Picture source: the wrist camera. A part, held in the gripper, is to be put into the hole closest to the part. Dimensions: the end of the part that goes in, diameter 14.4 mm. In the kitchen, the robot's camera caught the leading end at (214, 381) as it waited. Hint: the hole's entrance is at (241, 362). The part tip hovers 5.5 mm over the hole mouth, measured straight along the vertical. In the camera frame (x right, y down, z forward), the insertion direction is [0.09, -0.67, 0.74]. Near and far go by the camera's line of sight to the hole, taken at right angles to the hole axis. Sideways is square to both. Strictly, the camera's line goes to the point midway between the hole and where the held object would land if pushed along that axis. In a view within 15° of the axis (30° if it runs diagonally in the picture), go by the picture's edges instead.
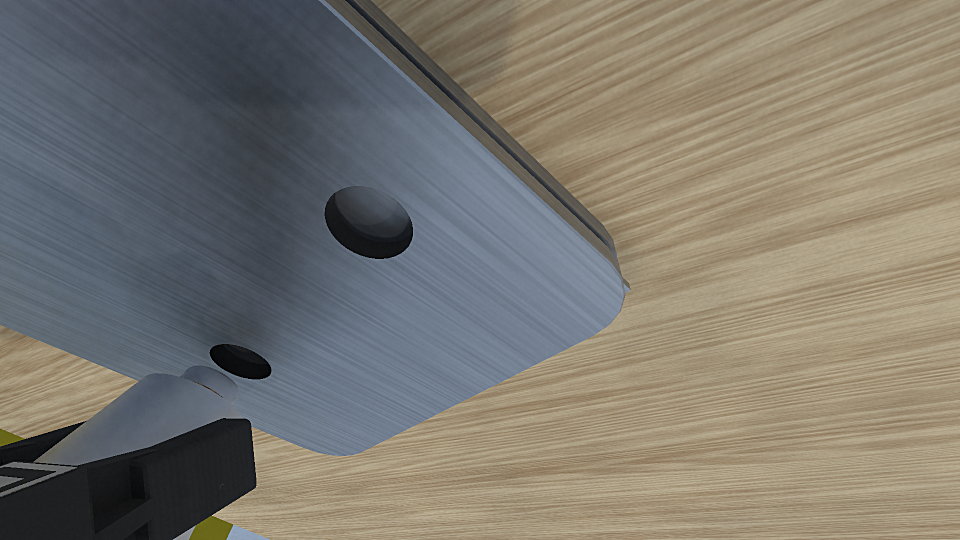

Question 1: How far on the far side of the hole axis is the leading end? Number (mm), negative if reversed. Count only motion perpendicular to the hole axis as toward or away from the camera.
4
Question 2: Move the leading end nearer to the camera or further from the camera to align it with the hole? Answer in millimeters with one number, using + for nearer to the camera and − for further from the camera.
4
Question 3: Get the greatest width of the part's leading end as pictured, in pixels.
55 px
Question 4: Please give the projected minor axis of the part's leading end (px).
22 px
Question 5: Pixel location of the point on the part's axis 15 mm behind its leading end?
(171, 434)
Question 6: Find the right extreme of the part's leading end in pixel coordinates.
(238, 394)
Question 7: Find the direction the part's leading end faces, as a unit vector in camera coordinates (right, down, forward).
[0.19, -0.62, 0.76]
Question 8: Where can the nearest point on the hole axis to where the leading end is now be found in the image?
(230, 380)
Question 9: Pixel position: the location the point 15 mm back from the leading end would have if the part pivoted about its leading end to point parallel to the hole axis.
(178, 436)
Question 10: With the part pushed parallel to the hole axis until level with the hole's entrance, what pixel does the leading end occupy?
(225, 364)
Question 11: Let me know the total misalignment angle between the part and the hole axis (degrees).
6 deg
